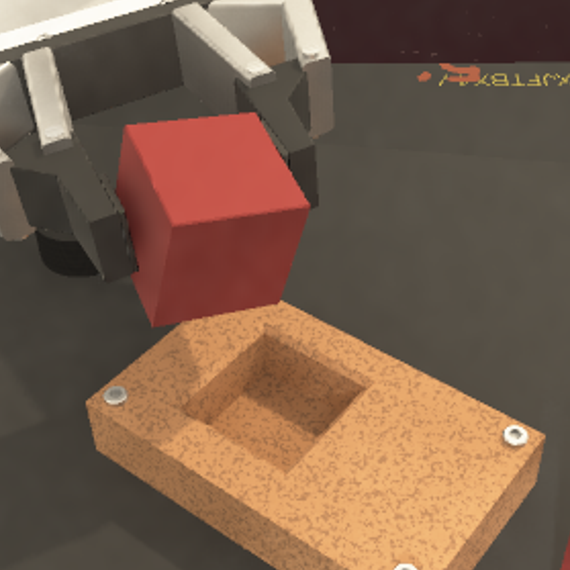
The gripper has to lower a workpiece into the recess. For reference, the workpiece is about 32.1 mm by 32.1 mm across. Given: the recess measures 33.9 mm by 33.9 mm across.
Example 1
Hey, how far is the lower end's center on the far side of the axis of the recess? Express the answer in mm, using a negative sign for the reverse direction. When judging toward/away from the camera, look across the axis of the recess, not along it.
14
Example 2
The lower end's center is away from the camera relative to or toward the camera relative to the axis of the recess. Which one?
Away
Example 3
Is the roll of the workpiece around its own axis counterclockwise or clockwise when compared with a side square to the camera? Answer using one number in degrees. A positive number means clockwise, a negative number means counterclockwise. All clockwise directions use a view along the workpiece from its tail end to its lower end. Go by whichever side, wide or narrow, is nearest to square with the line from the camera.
-30
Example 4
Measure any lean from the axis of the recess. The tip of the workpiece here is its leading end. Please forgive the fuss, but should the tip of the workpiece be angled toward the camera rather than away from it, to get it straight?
Yes
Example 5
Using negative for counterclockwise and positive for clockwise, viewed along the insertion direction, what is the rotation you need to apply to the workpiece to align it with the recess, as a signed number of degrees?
-28°
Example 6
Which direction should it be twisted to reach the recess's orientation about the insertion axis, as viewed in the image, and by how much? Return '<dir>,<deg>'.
counterclockwise,28
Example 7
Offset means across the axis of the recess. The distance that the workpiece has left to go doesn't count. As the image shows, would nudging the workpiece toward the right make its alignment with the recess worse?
No
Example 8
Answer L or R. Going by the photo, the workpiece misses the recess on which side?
L
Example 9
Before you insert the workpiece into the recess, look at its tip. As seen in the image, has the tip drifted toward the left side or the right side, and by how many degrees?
The left side, 13 degrees
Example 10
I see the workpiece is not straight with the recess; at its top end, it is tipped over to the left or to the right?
It is tipped to the right.
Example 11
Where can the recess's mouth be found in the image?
[273, 392]
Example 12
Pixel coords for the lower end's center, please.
[193, 266]
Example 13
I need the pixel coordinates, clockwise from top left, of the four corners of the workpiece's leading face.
[112, 230], [229, 213], [276, 303], [153, 327]
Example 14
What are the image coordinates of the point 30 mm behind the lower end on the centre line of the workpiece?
[214, 176]
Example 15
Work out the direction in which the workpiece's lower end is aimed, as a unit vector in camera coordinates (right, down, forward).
[-0.23, 0.66, 0.71]
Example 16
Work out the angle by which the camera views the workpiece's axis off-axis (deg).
44°
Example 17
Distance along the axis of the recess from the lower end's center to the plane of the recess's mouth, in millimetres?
32 mm
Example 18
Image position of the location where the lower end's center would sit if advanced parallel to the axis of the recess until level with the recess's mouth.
[204, 358]
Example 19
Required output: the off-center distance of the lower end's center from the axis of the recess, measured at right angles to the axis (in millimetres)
22 mm
